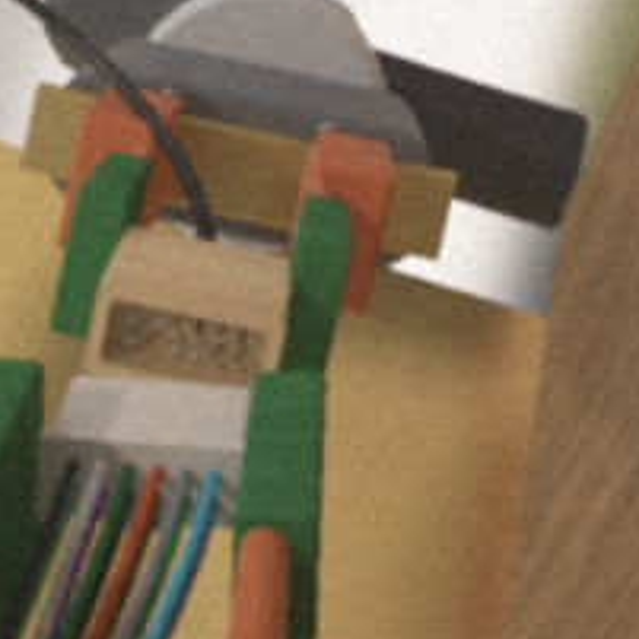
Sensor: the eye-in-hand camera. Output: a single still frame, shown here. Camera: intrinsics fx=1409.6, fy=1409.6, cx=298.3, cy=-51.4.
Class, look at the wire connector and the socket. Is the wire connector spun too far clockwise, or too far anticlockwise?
anticlockwise

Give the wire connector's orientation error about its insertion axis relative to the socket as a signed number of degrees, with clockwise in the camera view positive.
-9°

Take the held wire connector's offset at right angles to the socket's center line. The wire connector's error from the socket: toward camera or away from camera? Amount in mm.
Toward camera, 3.0 mm.

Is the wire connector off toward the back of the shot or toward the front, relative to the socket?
Toward the front
